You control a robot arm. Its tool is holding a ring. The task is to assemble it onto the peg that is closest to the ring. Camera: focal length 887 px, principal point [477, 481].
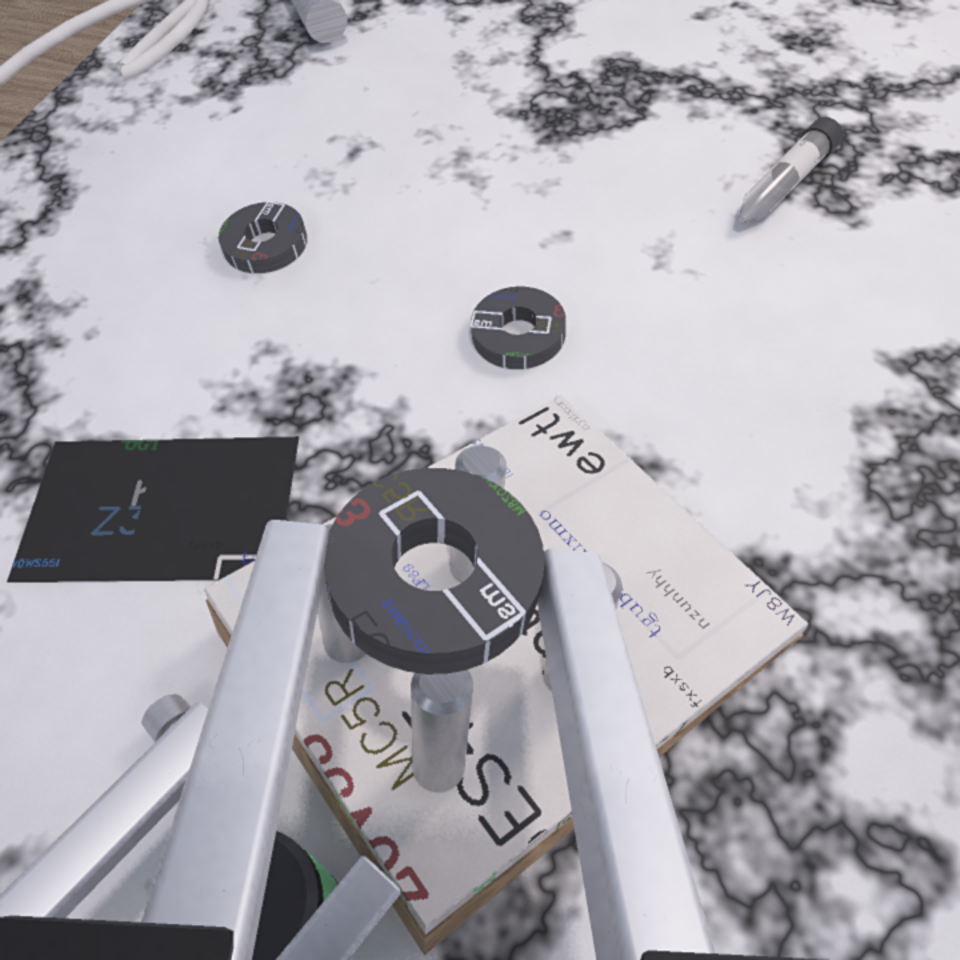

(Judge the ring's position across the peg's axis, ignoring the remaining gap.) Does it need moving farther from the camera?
Yes.

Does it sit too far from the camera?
No.

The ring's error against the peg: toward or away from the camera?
Toward

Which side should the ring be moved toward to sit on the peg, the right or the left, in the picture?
right

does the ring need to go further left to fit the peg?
no
